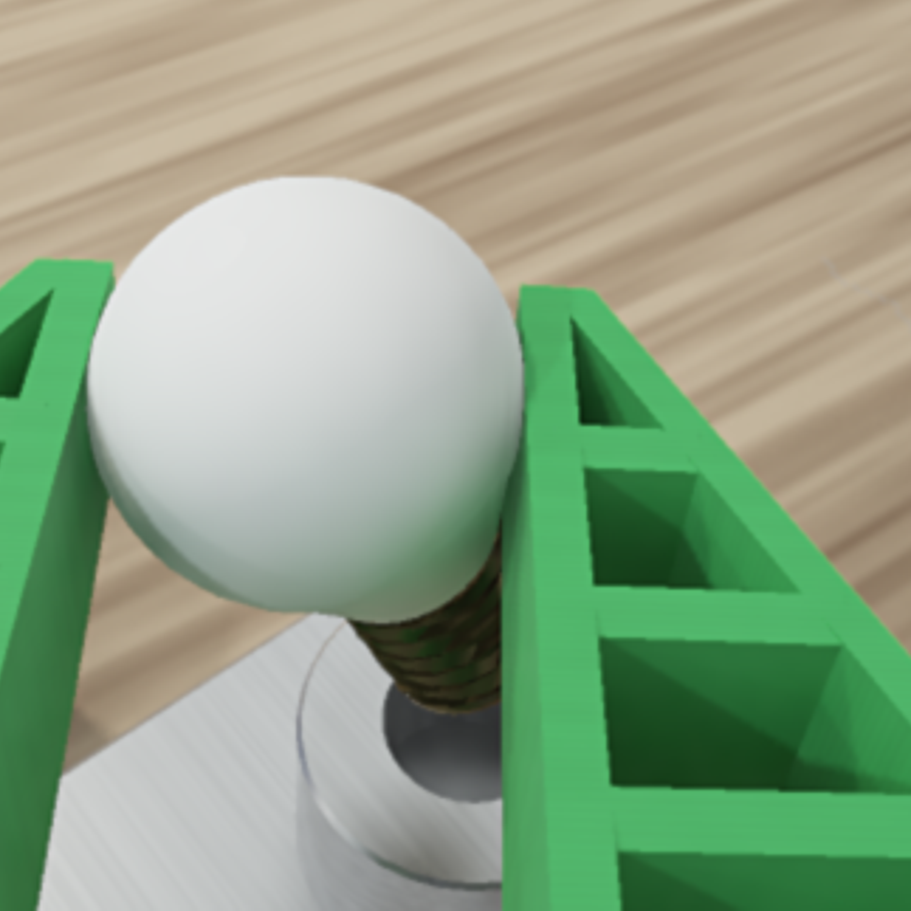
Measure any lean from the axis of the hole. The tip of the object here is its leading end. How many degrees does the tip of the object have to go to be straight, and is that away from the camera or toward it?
4°, toward the camera

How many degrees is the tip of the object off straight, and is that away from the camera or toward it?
4°, away from the camera

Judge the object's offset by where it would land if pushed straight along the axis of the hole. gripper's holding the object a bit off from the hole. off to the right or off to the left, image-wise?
to the left

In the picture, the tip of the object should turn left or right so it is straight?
left

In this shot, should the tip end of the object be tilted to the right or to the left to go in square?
It should be tilted to the left.

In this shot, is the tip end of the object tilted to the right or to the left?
It's tilted to the right.

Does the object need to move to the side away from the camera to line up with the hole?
Yes
